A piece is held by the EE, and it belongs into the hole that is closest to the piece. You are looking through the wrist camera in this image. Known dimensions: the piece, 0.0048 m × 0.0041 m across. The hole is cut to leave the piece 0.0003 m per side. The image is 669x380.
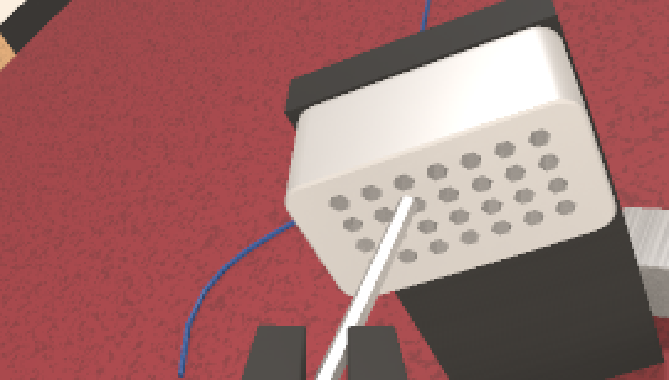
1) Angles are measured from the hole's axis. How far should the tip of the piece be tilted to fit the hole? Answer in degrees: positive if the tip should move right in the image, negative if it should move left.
-19°

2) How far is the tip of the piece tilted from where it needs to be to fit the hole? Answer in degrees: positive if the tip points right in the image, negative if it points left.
+19°

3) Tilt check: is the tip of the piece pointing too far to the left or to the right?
right

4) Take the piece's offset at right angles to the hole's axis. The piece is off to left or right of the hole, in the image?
Right

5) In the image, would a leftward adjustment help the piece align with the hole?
Yes

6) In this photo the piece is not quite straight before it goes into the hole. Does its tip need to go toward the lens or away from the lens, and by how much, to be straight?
Away from the lens, 6°

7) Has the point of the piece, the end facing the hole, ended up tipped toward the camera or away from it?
Toward the camera
